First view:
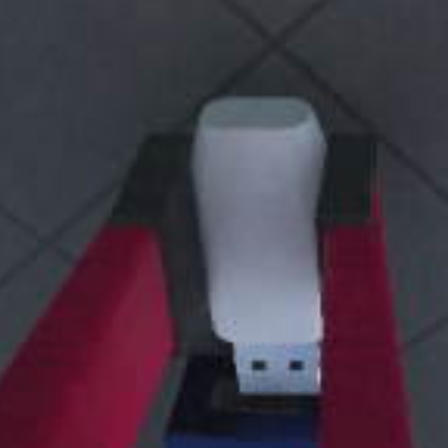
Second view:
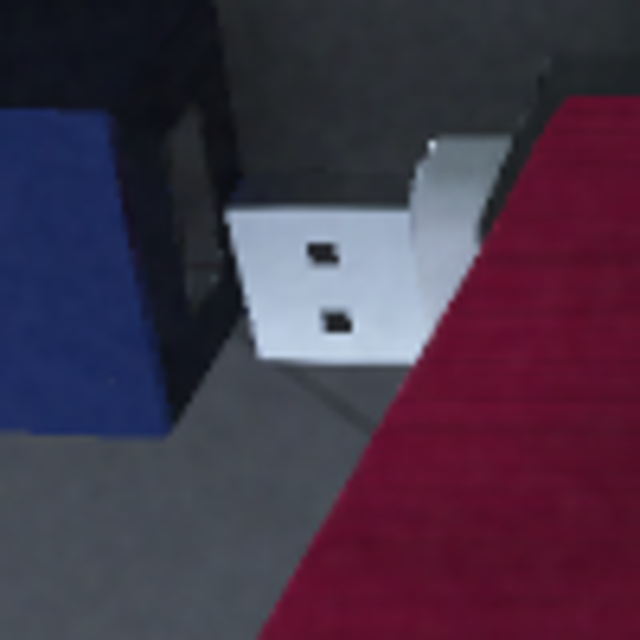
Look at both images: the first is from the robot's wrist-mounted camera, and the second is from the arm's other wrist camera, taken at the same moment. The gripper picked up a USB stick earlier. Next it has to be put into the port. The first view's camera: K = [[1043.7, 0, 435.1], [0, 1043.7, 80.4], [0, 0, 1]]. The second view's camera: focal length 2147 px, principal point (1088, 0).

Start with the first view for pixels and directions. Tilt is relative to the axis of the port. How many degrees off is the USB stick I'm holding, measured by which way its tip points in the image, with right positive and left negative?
2°
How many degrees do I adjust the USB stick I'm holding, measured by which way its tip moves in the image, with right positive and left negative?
-2°
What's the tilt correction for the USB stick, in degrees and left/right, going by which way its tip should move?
2° left
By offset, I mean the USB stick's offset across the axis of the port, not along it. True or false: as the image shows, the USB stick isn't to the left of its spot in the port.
True
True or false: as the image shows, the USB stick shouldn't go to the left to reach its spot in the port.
False
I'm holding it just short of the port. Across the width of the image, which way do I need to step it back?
To the left.
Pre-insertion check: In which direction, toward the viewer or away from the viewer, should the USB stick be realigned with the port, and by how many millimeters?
Away from the viewer, 1 mm
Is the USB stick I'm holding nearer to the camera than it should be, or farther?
It's nearer than it should be.
